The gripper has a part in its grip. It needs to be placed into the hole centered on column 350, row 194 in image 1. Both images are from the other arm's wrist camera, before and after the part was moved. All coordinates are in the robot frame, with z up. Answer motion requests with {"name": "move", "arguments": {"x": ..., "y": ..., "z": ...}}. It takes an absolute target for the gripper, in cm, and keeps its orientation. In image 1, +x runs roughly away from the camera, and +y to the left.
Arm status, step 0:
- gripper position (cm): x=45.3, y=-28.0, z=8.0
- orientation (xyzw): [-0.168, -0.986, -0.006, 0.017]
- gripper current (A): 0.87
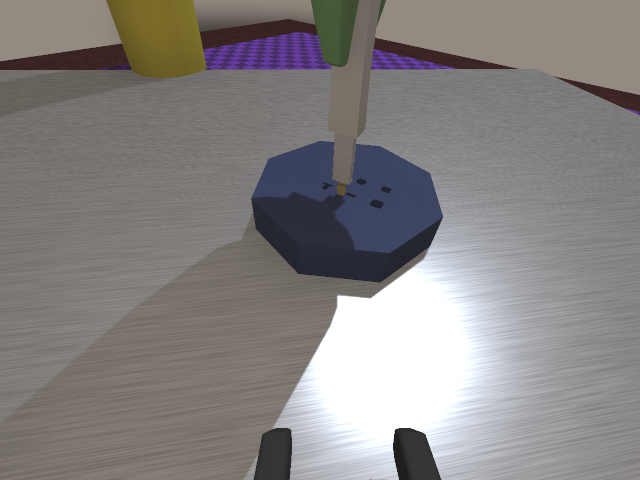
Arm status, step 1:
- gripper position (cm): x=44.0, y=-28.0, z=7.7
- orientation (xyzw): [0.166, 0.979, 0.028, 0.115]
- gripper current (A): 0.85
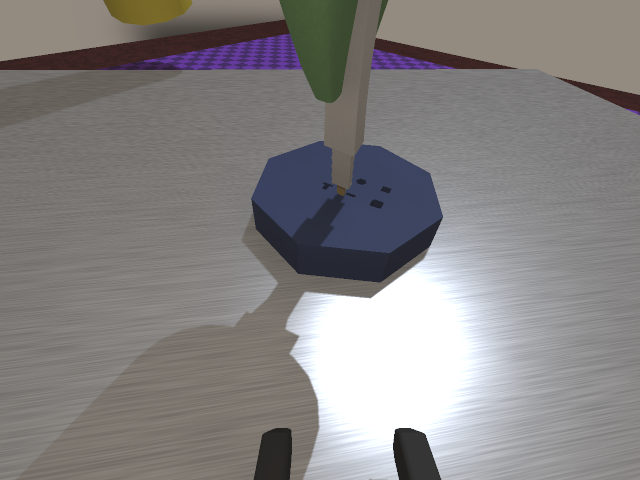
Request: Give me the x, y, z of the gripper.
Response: x=44.0, y=-28.0, z=7.7
